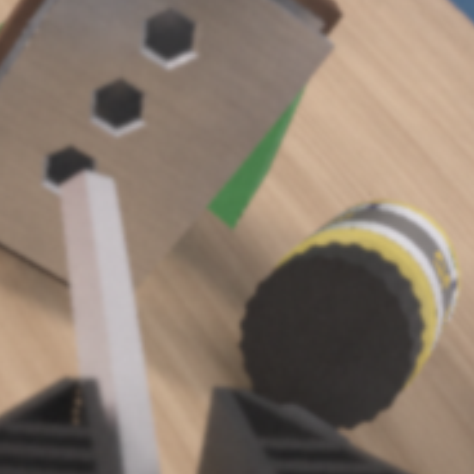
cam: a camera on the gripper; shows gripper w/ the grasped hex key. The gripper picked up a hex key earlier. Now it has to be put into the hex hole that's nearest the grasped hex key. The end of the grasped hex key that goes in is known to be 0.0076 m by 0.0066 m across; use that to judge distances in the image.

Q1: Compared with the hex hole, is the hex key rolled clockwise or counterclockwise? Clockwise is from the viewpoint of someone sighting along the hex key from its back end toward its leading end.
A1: Counterclockwise
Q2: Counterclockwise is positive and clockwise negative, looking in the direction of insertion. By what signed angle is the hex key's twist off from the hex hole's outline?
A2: +10°
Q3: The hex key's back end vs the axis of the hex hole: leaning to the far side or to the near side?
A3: Far side
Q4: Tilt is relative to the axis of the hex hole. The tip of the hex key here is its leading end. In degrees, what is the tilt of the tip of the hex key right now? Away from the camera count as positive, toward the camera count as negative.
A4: -9°
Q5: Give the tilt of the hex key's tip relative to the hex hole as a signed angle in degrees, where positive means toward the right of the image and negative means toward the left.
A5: -7°
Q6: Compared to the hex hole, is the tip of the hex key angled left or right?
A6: Left.
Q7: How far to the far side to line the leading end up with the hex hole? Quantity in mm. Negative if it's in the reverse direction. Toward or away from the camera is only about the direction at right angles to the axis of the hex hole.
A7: 1.7
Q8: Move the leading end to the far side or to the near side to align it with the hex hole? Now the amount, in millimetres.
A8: Far side, 1.7 mm
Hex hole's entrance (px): (118, 107)
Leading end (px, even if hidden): (87, 192)
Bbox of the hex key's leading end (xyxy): [63, 172, 111, 212]
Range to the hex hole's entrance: 16.4 cm
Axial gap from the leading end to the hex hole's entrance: 28.5 mm
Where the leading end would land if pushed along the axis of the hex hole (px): (92, 96)
